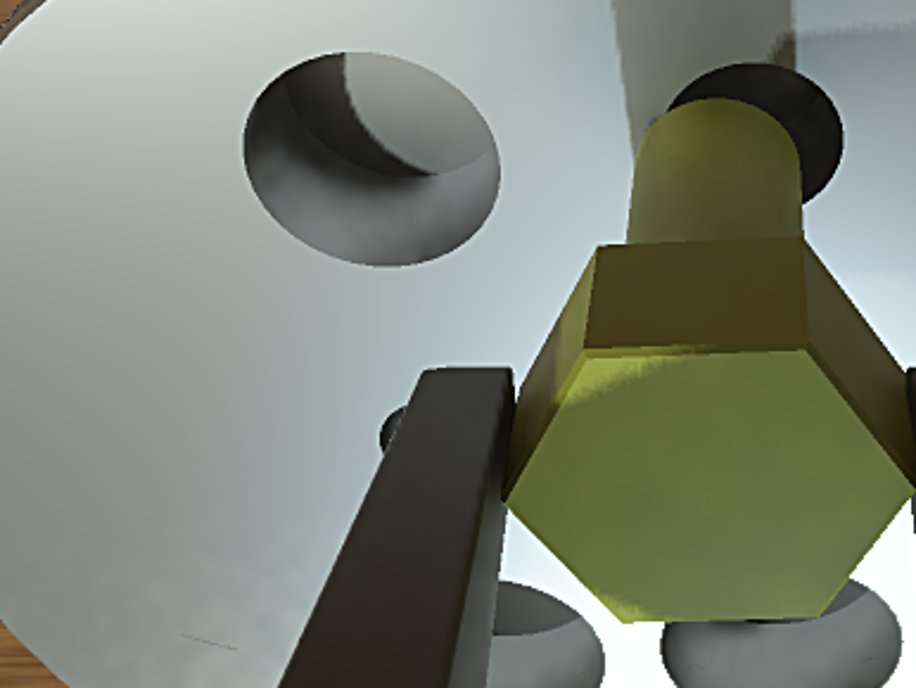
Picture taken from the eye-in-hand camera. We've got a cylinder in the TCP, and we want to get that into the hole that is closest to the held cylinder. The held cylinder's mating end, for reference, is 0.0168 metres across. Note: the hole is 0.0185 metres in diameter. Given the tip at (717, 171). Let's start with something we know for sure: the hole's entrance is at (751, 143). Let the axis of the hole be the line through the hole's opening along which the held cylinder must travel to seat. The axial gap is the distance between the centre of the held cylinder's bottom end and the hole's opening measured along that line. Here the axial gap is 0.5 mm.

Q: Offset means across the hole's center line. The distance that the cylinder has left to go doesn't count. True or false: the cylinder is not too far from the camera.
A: False

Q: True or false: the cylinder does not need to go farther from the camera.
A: True

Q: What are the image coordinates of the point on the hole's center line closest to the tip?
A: (751, 146)

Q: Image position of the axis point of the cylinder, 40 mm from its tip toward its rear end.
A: (710, 428)

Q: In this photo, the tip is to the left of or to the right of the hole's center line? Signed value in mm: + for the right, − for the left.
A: -3.5

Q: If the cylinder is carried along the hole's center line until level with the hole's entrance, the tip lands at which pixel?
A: (717, 168)

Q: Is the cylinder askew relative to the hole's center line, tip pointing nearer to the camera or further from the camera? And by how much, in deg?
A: Further, 2°

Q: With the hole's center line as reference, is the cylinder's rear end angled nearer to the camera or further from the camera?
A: Nearer

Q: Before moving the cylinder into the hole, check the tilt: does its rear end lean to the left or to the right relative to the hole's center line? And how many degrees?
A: Left, 1°

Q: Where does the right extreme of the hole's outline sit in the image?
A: (843, 141)

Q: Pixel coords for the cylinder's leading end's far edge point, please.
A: (719, 240)

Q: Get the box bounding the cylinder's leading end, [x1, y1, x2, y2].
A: [634, 98, 799, 240]
